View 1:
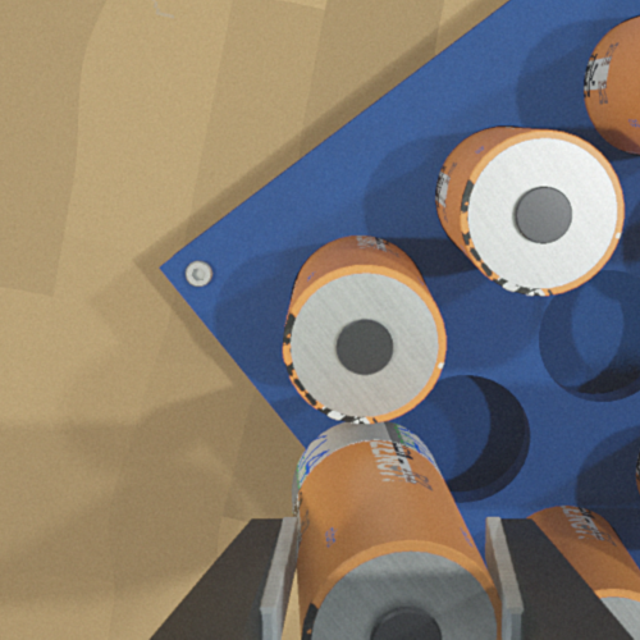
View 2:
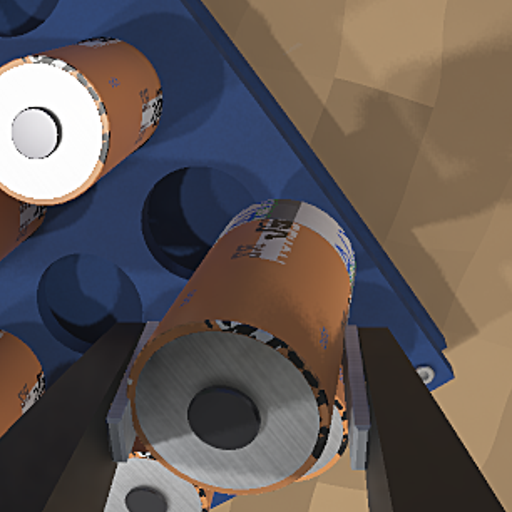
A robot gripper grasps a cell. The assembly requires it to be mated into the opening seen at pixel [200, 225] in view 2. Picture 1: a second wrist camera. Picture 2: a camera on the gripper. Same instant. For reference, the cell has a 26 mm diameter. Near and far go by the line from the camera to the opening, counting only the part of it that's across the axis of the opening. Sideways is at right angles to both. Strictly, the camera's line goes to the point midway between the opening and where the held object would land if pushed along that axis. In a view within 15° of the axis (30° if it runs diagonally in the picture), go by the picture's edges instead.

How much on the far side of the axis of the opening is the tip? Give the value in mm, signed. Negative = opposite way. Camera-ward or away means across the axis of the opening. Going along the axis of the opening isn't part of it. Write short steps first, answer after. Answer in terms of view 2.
View 2: tip at [285, 265], opening at [200, 225]
View 1: tip at [365, 488], opening at [464, 439]
Let g be the gap along the axis, d the offset away from view 2's camera, and s the offset to the right in view 2
s ≈ 18.7 mm
In view 2 it looks -1.6 mm out along the axis: 0.37 g + 0.92 d - 0.15 s = -1.6
In view 1 it looks 1.8 mm out along the axis: 0.35 g - 0.69 d - 0.63 s = 1.8
Solving: g = 23.1 mm, d = -8.0 mm
=> -8.0

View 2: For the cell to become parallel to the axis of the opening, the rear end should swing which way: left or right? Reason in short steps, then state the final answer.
Tip at [285, 265]
50 mm back along its center line: [224, 415]
If it were straight, that would be at [252, 417]
The difference has a component of 26.1 px left
At about 8.12 px/mm, that's 26.1 / 8.12 = 3.2 mm
Its rear end leans asin(3.2 / 50) = 4° that way, so its tip points right
=> right

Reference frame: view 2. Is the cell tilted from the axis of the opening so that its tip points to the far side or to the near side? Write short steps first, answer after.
Tip at [285, 265]
50 mm back along its center line: [224, 415]
If it were straight, that would be at [252, 417]
The difference has a component of 9.1 px to the far side
At about 6.7 px/mm, that's 9.1 / 6.7 = 1.4 mm
Its rear end leans asin(1.4 / 50) = 2° that way, so its tip points to the near side
=> near side

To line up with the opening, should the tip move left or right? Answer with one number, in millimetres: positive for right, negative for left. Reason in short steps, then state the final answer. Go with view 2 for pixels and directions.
Tip at [285, 265], opening at [200, 225]
Gap along the axis ≈ 23.2 mm
Pushed straight in, it lands at [293, 225]
Its miss has a component of 86.7 px right
Scale that way ≈ 4.63 px/mm
Offset = 86.7 / 4.63 = 18.7 mm
=> -18.7
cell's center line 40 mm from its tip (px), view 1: [394, 600]
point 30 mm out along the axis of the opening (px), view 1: [486, 497]
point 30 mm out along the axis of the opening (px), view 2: [169, 279]
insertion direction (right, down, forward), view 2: [0.07, -0.40, 0.92]
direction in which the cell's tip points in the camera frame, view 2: [0.14, -0.39, 0.91]
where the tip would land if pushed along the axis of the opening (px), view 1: [362, 444]

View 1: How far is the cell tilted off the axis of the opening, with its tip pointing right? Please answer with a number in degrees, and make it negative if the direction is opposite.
-4

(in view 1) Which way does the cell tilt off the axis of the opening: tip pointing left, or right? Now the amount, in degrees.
left, 4 degrees
